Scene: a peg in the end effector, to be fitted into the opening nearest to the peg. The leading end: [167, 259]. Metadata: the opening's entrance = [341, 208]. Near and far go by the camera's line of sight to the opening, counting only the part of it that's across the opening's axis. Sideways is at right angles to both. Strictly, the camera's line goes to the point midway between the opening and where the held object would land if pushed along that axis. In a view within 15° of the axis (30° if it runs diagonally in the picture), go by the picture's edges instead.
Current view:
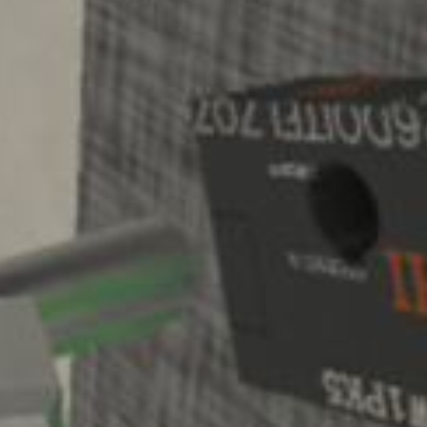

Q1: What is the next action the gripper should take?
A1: It's lined up and straight, so push it straight in.

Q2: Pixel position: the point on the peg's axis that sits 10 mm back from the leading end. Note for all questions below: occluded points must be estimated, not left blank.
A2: [87, 282]

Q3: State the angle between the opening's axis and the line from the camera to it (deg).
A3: 49

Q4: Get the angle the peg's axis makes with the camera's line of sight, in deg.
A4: 55

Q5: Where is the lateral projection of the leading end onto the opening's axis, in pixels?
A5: [166, 259]

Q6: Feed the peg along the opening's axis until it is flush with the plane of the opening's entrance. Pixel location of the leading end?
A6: [342, 208]
